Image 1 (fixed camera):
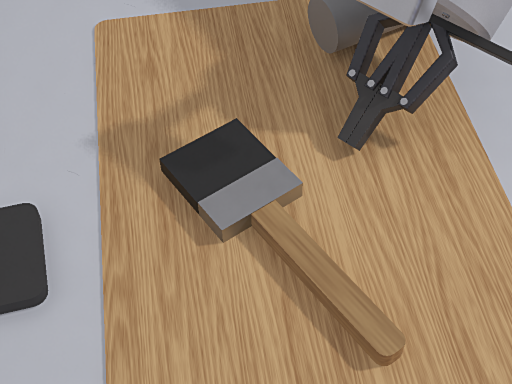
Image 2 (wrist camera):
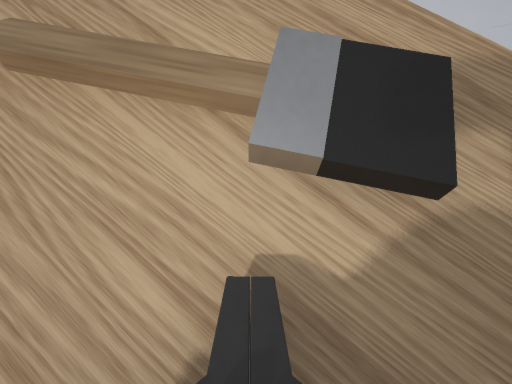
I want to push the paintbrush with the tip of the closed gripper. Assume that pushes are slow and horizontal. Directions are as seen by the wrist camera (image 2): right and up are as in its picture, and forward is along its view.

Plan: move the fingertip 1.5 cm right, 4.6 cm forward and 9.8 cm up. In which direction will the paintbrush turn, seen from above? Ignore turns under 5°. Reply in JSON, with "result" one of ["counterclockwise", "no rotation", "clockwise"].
{"result": "counterclockwise"}
